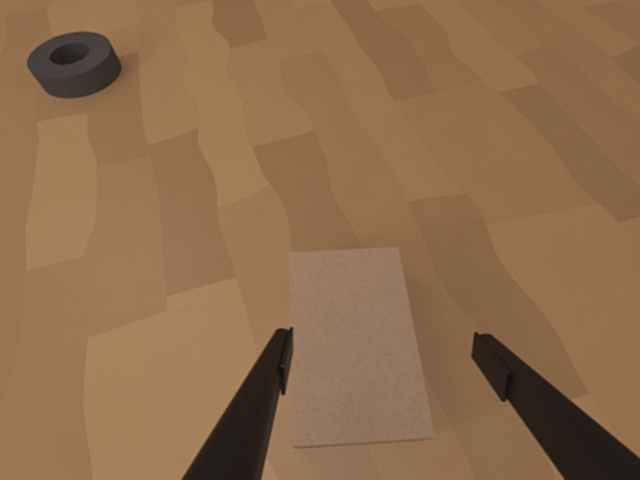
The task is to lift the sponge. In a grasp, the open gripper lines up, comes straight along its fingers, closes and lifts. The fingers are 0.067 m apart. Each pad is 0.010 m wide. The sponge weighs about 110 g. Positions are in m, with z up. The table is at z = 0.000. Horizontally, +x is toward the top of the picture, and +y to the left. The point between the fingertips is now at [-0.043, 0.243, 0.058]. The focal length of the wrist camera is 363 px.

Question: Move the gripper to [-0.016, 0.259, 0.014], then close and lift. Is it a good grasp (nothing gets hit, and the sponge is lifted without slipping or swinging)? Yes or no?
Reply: No
